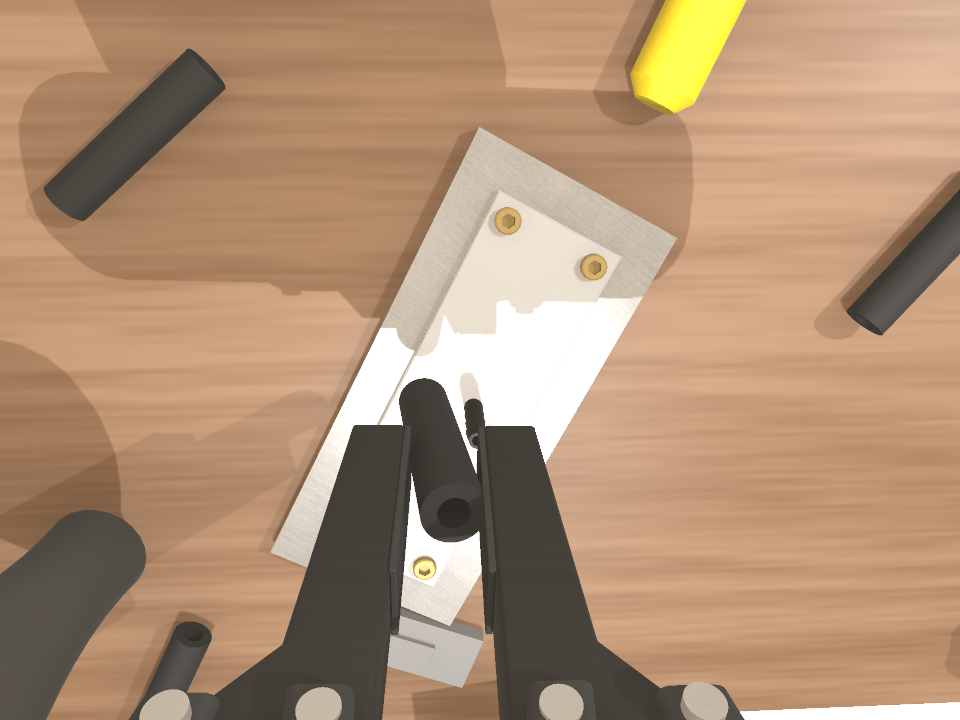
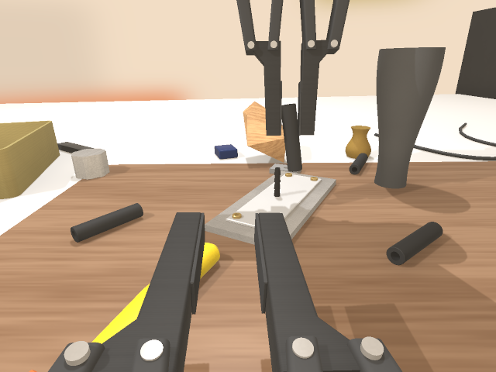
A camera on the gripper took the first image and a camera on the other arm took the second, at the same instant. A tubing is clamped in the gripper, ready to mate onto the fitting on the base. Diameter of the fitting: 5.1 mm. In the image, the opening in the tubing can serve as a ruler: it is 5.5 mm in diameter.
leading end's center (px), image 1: [423, 400]
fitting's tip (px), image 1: [477, 440]
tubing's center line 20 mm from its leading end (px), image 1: [433, 438]
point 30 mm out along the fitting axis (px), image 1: [484, 501]
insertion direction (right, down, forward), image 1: [-0.05, -0.28, 0.96]
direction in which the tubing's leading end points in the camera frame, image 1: [-0.19, -0.33, 0.92]
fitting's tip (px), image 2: [277, 168]
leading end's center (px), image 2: [295, 169]
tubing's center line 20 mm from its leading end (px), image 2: [292, 143]
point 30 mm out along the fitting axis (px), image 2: [278, 129]
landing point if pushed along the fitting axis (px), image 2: [295, 172]
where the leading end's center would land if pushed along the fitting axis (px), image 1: [423, 397]
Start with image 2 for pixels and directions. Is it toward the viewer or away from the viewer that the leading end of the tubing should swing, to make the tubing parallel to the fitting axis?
away
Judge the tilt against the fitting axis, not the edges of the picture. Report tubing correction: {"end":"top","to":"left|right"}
{"end":"top","to":"right"}
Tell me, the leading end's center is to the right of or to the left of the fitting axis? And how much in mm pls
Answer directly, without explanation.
right, 13.3 mm
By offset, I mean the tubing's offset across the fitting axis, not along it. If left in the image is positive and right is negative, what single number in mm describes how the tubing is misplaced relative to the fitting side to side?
-13.3 mm
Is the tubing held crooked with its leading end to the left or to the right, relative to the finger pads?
right
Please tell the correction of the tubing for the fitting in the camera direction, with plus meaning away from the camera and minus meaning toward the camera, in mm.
+9.6 mm
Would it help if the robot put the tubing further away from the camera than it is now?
Yes
